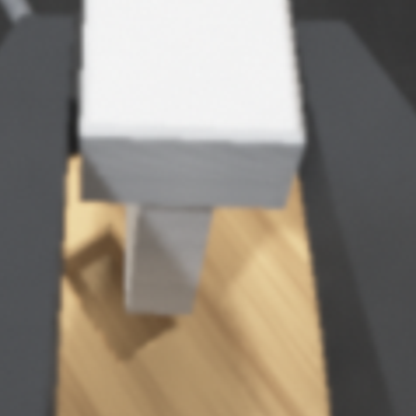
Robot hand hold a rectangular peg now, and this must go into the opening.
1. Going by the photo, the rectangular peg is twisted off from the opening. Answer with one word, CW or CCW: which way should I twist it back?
CCW
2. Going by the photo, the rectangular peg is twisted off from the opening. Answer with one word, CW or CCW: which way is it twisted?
CW
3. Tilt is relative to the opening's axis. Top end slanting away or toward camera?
away
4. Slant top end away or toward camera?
toward
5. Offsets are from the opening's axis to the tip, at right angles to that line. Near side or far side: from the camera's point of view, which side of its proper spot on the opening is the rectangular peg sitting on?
Far side
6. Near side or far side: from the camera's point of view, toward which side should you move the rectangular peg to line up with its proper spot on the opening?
Near side
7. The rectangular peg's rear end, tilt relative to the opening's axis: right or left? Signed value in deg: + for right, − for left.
1
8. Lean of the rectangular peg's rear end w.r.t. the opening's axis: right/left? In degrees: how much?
1° right
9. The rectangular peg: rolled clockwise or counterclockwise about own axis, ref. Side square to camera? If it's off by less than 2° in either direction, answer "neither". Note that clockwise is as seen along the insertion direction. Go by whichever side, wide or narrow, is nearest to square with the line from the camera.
Counterclockwise
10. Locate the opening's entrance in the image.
[115, 291]
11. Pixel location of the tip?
[157, 258]
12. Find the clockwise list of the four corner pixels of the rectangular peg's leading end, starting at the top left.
[126, 205], [187, 207], [191, 314], [125, 312]
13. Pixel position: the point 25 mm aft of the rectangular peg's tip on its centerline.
[171, 165]
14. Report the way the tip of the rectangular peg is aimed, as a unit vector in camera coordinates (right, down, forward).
[-0.04, 0.68, 0.74]
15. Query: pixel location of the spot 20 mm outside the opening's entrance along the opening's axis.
[119, 238]
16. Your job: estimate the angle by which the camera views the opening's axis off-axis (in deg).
20
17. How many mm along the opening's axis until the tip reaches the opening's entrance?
9.8 mm
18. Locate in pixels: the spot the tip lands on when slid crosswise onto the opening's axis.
[117, 267]
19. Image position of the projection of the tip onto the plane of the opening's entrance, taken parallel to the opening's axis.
[154, 283]
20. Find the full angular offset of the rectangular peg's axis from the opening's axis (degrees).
5
